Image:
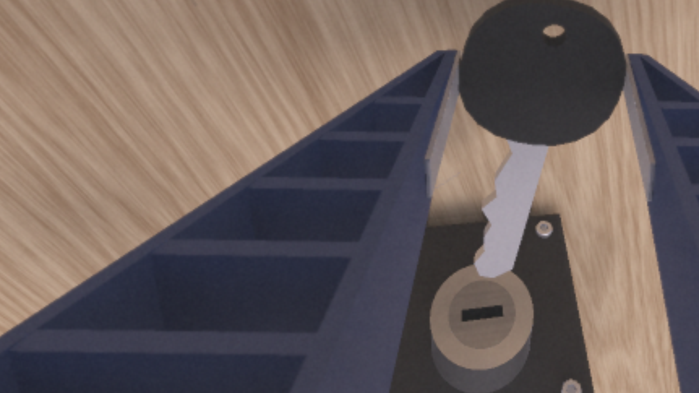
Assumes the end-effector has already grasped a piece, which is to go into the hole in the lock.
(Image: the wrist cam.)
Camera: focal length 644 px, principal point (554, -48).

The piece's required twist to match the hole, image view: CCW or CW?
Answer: CCW
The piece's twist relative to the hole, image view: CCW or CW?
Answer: CW
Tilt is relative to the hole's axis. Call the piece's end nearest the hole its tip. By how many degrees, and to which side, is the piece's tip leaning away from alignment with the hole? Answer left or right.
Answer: 10 degrees, left
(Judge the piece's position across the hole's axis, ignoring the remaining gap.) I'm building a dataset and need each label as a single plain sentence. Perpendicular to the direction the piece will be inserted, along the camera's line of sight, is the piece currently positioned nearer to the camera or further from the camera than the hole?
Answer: It is positioned nearer to the camera.
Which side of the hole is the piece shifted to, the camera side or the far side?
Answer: The camera side, 4 mm.
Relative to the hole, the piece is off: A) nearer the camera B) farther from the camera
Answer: A
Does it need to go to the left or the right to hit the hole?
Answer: left
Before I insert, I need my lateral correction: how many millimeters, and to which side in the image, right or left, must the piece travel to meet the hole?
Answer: 1 mm, left
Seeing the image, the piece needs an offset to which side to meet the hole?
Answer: The left
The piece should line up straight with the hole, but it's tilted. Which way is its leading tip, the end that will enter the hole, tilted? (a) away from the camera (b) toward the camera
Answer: b
